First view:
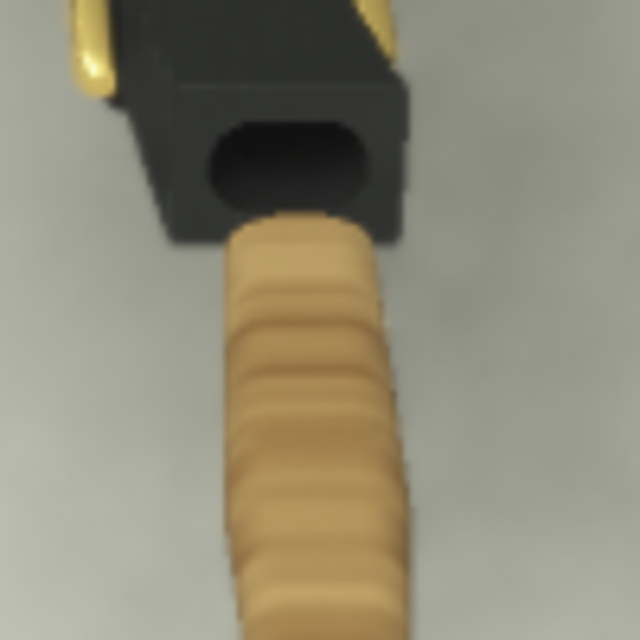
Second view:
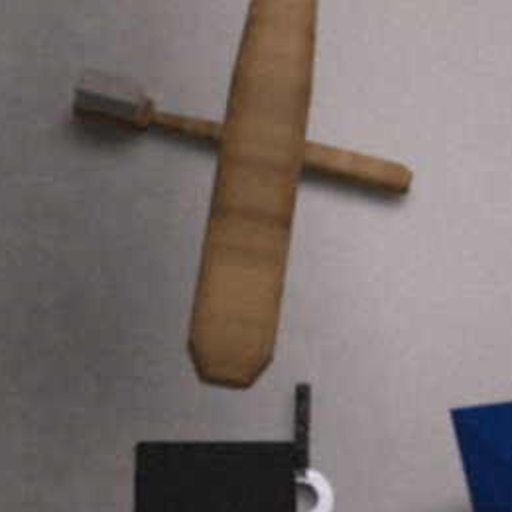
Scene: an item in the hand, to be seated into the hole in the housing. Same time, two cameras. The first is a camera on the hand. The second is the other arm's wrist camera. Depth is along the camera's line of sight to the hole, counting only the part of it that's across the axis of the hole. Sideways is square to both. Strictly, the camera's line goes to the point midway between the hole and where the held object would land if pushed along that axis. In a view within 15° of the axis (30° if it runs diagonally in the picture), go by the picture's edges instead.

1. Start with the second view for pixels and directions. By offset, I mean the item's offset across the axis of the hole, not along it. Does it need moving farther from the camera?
No.

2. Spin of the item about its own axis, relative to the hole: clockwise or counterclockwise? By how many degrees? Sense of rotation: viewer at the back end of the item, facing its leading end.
Counterclockwise, 4.7 degrees

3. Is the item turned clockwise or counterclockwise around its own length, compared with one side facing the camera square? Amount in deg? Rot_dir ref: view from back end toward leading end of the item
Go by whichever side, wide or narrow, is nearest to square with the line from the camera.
Counterclockwise, 0.8 degrees

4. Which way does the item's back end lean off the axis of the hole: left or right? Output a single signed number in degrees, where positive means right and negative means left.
8.2

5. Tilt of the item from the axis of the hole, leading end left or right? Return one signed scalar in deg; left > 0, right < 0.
8.2

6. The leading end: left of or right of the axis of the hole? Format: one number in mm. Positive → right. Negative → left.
1.0

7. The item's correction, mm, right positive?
-1.0 mm
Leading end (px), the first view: (297, 238)
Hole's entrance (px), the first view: (288, 167)
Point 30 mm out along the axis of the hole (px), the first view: (362, 324)
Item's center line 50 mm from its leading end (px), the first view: (321, 570)
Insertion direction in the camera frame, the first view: [0.00, -0.28, 0.96]
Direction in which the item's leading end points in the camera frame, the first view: [0.14, -0.28, 0.95]
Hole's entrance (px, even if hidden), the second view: (216, 456)
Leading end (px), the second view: (224, 382)
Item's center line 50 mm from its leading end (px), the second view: (277, 48)
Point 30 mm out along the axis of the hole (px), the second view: (217, 234)
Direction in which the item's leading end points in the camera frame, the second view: [-0.14, 0.95, -0.27]
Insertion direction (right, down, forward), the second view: [0.00, 0.97, -0.26]
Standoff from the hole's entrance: 10.2 mm
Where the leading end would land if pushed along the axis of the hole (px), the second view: (224, 460)
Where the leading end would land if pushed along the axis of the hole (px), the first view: (275, 189)

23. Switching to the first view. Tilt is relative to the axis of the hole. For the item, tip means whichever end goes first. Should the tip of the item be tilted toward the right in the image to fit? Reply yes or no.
no

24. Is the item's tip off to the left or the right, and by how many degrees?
The right, 7.6°
